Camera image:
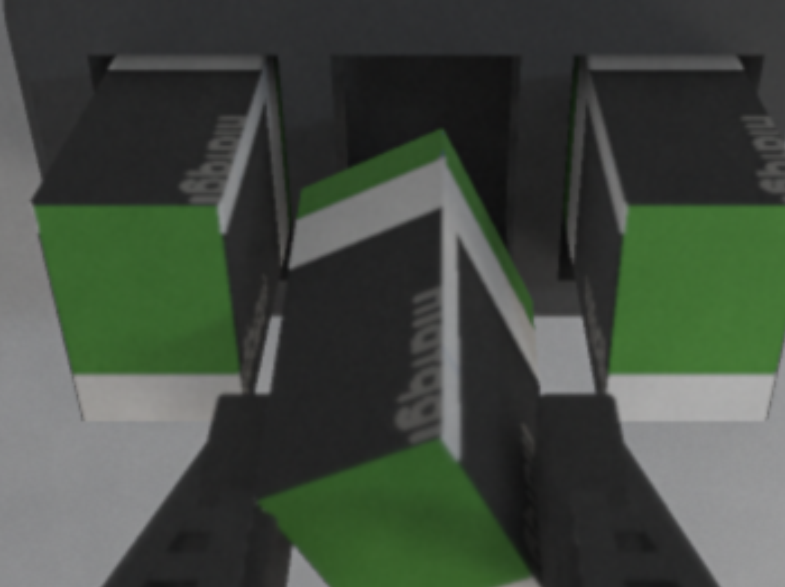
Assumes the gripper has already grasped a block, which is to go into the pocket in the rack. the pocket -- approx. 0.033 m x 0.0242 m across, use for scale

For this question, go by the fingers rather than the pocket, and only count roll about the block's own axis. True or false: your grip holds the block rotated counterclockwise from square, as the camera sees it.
True
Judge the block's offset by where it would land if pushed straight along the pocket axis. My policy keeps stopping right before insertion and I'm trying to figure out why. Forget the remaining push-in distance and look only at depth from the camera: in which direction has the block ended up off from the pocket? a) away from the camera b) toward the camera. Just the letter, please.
a
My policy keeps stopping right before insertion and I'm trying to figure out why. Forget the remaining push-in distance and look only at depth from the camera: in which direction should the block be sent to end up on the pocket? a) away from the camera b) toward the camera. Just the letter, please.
b
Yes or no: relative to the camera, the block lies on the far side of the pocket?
Yes
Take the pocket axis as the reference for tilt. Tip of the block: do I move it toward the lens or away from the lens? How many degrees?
Away from the lens, 5°
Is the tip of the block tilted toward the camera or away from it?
toward
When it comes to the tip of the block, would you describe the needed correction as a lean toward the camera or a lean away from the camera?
Away
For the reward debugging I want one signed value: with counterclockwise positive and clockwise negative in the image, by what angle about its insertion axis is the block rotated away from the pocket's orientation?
25°
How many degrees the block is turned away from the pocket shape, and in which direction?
25° counterclockwise
